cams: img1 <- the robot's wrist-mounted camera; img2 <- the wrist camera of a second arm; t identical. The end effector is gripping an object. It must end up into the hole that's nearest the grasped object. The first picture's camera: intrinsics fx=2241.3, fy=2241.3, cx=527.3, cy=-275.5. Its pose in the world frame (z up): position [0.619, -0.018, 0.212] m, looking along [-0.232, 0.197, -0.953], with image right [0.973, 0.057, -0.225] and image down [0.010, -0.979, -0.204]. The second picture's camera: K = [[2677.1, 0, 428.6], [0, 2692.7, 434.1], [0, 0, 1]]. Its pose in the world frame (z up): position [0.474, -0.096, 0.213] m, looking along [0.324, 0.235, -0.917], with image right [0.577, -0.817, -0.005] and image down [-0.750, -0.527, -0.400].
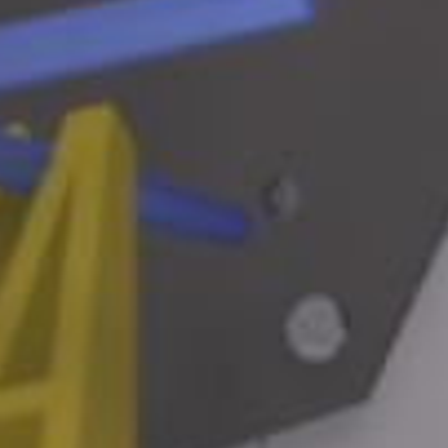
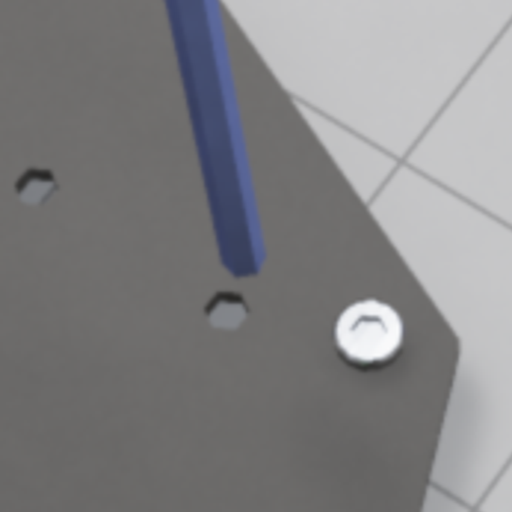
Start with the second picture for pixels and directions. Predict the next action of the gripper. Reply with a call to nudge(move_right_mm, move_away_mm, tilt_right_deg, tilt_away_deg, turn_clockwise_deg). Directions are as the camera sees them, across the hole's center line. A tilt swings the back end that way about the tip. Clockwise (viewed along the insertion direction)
nudge(-2.1, 1.8, 2, -6, 15)
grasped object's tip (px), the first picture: (237, 227)
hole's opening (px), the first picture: (281, 196)
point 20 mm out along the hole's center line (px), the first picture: (205, 195)
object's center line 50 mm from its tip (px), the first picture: (29, 167)
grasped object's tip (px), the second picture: (244, 261)
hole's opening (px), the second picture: (226, 310)
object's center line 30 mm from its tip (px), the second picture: (198, 36)
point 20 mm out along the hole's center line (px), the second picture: (208, 199)
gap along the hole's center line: 12 mm
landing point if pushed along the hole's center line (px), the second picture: (253, 325)
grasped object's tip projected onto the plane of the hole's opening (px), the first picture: (280, 226)
